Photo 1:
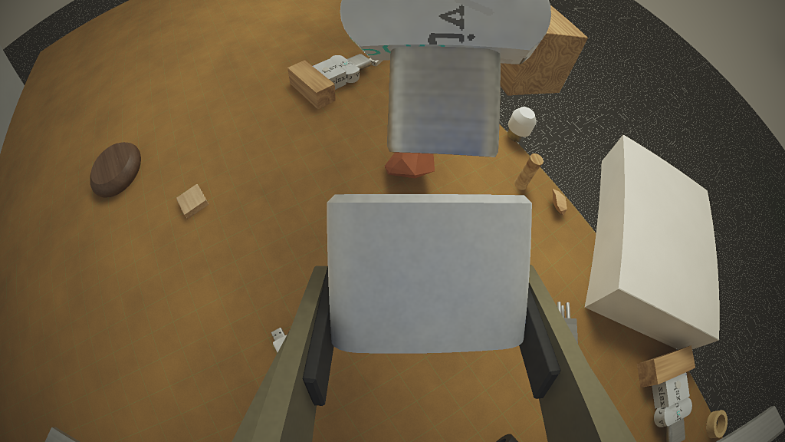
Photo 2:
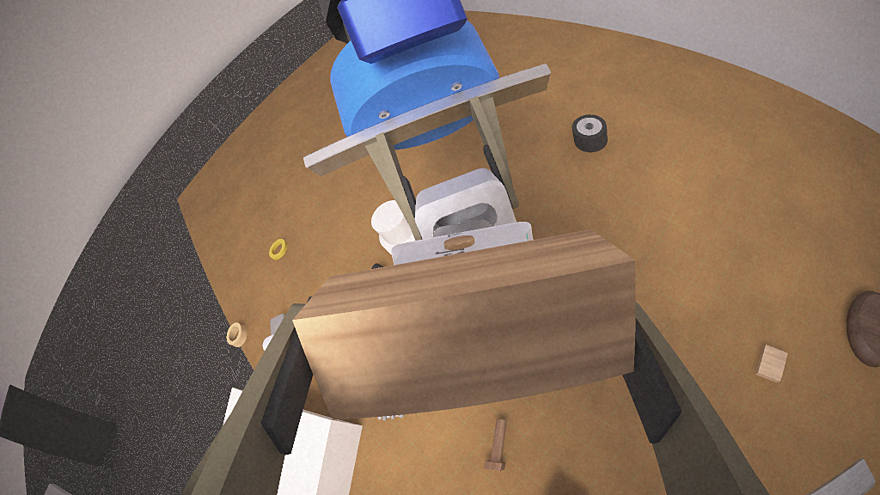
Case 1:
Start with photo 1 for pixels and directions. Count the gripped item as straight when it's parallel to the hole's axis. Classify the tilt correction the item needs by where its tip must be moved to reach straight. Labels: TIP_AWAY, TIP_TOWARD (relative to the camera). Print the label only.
TIP_TOWARD

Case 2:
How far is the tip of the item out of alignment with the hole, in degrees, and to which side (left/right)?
3 degrees, left

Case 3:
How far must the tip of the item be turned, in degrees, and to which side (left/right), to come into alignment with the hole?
3 degrees, right

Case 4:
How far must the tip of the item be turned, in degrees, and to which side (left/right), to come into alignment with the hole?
3 degrees, right

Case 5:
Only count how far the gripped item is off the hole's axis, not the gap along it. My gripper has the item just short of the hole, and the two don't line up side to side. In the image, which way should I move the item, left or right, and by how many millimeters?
Left, 2 mm
